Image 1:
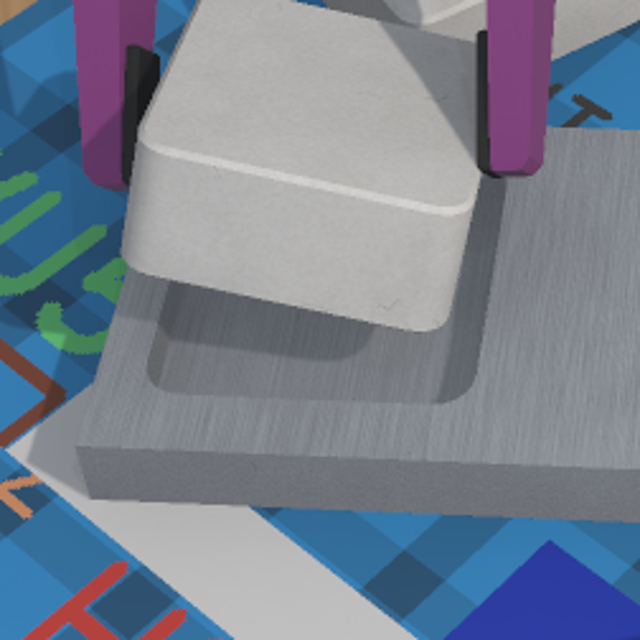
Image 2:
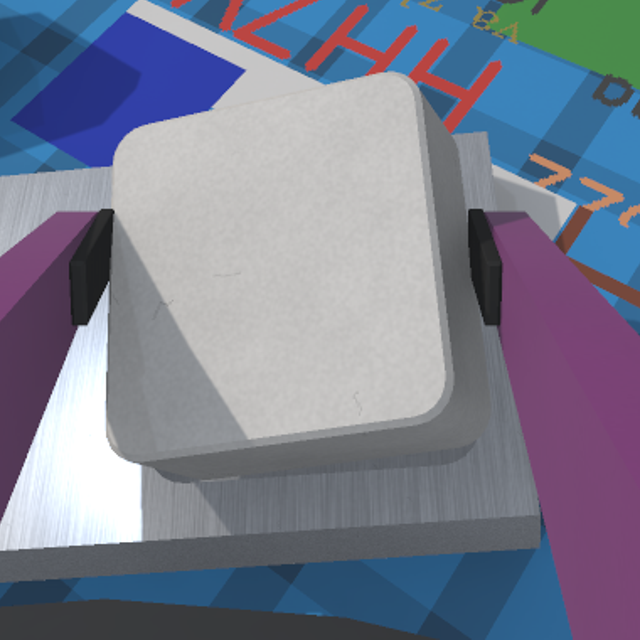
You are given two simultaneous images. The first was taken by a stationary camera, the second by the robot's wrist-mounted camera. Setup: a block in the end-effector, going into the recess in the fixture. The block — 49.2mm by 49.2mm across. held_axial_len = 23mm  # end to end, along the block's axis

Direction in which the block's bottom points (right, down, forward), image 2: [0.33, 0.44, 0.83]
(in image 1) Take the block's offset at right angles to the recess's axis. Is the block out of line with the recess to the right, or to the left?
left
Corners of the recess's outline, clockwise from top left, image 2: [172, 205], [452, 180], [483, 462], [145, 486]
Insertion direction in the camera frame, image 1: [0.00, 0.72, 0.69]
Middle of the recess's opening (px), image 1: [332, 271]
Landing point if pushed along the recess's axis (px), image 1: [316, 260]
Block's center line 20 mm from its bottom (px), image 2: [271, 262]
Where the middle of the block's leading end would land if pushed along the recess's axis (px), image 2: [329, 331]
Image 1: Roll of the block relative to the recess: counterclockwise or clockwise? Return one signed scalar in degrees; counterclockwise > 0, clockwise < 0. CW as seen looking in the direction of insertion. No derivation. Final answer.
-1
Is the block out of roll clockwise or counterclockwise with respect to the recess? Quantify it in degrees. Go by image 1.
Clockwise, 1°
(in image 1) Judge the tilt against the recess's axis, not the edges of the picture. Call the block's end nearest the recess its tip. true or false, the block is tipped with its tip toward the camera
true
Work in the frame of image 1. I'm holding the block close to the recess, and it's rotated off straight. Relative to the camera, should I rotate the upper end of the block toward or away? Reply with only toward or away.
toward
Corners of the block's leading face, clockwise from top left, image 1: [190, 102], [477, 165], [438, 337], [118, 269]
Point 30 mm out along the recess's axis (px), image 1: [310, 139]
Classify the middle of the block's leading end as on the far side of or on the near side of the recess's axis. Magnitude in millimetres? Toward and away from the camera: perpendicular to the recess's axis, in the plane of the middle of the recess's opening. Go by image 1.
Far side, 2.9 mm
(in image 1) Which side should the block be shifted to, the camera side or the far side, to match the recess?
The camera side, 2.9 mm.
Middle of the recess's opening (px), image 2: [311, 320]
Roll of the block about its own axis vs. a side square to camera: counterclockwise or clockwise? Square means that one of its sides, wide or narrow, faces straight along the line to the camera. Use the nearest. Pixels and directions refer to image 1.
Clockwise
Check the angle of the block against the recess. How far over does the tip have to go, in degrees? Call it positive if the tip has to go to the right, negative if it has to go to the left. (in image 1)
+17°
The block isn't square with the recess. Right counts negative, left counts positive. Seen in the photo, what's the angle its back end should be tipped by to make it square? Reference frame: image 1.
17°
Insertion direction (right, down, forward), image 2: [0.12, 0.68, 0.72]
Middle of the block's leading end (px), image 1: [308, 214]
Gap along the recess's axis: 10.7 mm
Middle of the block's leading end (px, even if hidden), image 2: [321, 297]
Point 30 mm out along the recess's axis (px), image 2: [282, 217]
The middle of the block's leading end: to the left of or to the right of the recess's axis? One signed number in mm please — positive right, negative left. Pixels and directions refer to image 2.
2.4
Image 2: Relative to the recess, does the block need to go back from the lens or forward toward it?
Back from the lens, 2.8 mm.
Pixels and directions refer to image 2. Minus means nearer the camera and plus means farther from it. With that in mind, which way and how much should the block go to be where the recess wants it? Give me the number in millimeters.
+2.8 mm
